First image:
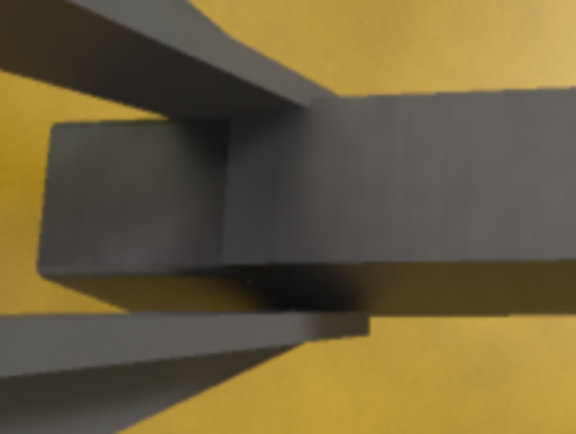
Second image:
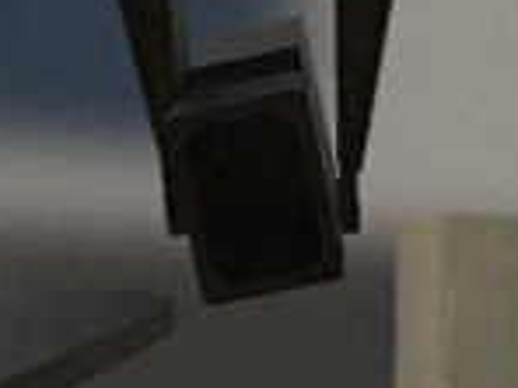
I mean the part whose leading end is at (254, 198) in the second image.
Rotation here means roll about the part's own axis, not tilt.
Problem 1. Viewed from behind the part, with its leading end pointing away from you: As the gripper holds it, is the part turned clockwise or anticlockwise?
Clockwise
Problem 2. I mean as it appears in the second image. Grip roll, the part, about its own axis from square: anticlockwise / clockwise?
Anticlockwise
